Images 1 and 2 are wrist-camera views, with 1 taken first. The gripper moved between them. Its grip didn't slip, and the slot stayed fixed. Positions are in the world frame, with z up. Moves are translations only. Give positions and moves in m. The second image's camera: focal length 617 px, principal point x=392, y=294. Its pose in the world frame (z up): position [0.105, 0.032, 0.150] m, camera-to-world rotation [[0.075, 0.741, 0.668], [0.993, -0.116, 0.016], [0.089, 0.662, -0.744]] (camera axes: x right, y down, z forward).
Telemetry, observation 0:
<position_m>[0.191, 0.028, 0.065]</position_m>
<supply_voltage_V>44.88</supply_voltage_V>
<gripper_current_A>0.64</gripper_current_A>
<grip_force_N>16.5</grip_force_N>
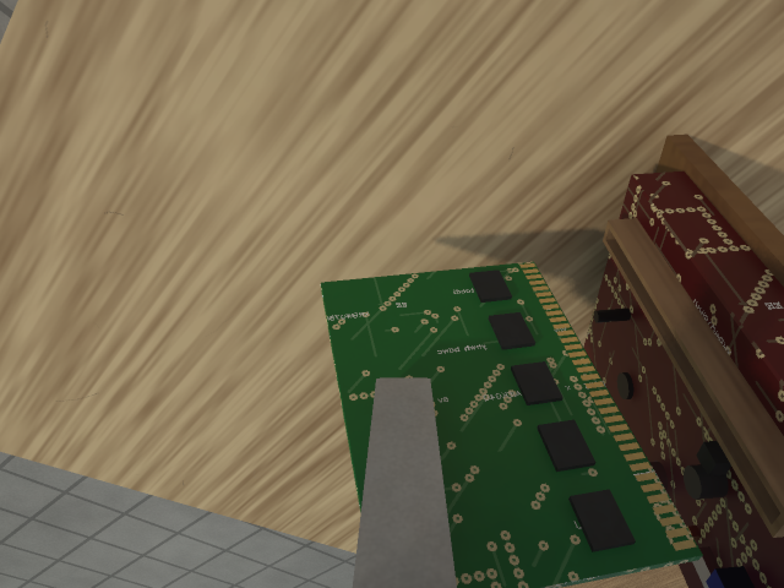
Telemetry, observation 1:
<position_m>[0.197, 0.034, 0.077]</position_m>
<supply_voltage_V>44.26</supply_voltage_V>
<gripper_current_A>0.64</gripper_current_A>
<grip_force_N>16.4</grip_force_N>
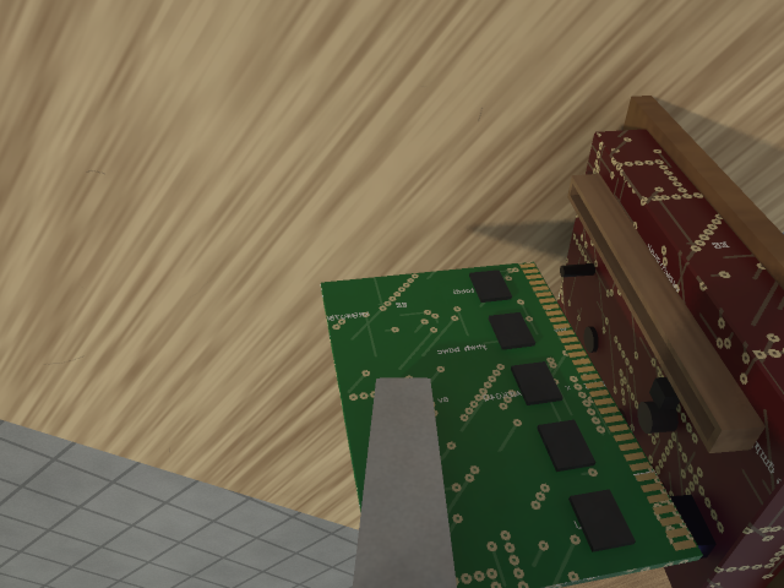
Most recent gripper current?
0.64 A
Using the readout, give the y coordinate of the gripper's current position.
0.034 m
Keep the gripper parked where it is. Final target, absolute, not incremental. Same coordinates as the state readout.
[0.197, 0.034, 0.077]
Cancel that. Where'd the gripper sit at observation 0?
[0.191, 0.028, 0.065]
